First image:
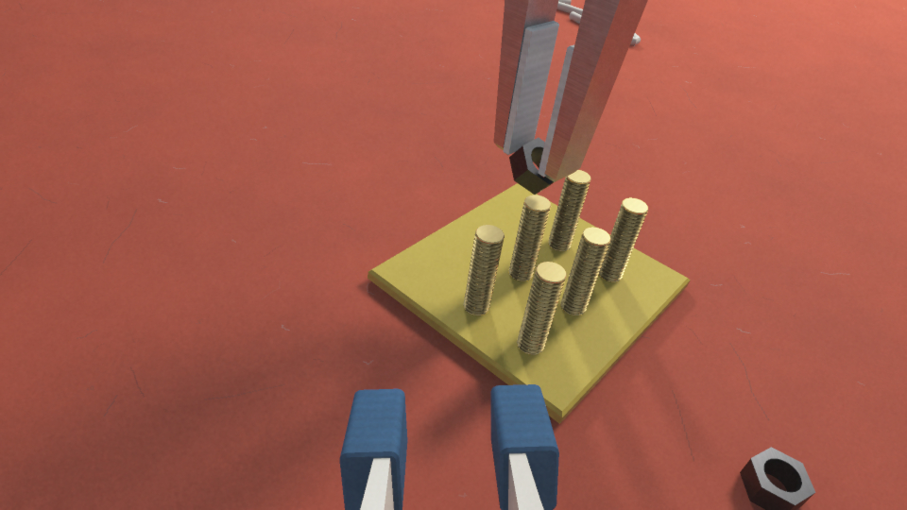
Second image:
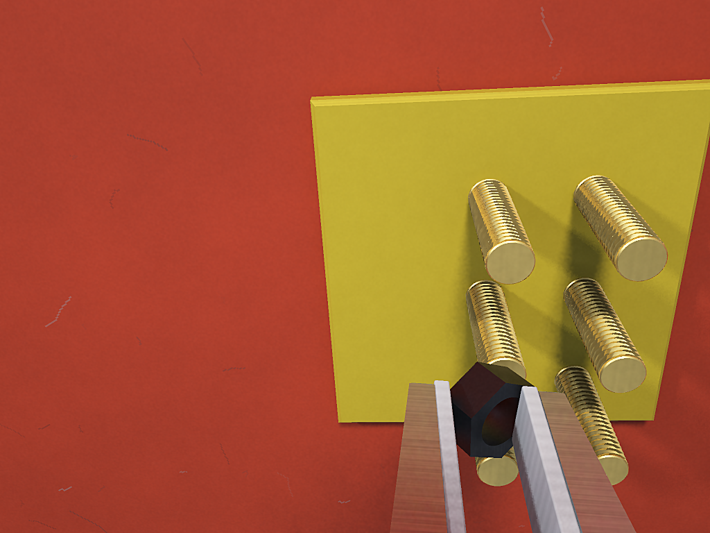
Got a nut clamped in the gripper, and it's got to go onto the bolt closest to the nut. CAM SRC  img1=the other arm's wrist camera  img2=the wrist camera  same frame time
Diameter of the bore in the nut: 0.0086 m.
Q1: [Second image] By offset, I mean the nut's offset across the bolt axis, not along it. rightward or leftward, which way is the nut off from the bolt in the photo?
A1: leftward
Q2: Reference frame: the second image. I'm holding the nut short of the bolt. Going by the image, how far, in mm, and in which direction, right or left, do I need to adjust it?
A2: 5.3 mm, right
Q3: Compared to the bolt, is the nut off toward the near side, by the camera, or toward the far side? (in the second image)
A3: Toward the near side, 2.1 mm.
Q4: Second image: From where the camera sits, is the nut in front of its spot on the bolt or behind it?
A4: in front
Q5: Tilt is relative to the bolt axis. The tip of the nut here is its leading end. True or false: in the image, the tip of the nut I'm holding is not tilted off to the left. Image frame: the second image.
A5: False
